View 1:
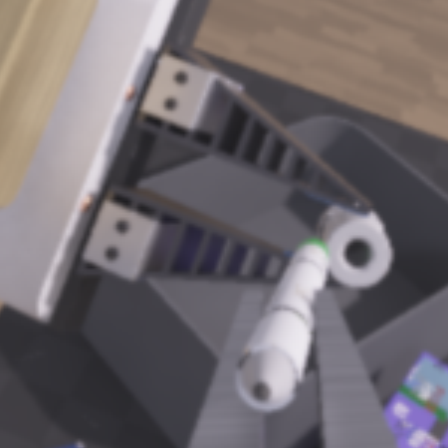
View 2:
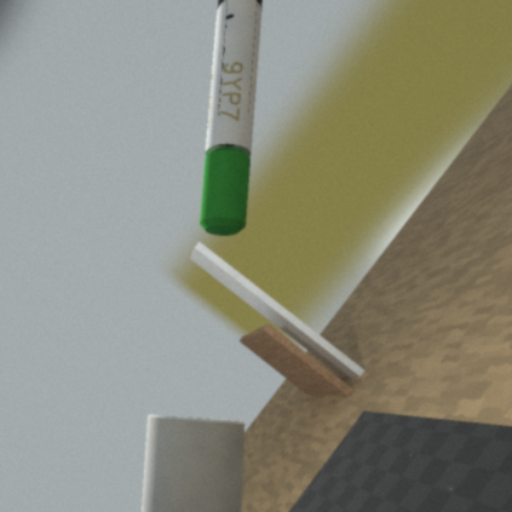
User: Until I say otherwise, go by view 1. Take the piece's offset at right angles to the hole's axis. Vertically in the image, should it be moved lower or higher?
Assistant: Lower
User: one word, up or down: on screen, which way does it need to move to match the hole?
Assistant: down
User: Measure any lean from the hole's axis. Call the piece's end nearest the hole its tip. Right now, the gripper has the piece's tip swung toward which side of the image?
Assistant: Right
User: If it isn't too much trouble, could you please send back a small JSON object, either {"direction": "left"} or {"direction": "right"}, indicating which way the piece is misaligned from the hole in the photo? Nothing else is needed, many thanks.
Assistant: {"direction": "left"}
